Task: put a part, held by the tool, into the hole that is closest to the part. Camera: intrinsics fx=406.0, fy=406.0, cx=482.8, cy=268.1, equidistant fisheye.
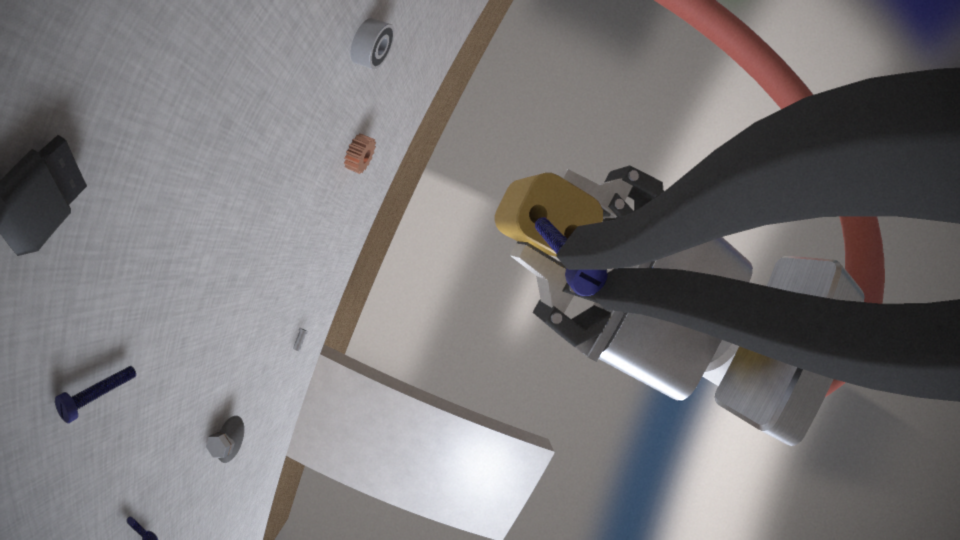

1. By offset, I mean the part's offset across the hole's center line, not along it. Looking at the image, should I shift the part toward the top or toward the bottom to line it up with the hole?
Shift it toward the top of the image.

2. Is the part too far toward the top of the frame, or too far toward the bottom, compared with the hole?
Too far toward the bottom

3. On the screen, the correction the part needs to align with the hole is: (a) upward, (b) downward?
(a) upward

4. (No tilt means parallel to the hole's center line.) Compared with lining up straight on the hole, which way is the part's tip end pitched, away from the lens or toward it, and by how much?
Away from the lens, 2°

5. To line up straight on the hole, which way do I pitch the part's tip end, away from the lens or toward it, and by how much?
Toward the lens, 2°

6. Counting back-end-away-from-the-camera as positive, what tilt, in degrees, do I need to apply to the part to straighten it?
2 degrees

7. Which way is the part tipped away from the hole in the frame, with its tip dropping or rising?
rising

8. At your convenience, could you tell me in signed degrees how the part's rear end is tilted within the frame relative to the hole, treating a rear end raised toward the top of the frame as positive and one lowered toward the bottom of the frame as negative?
-18°
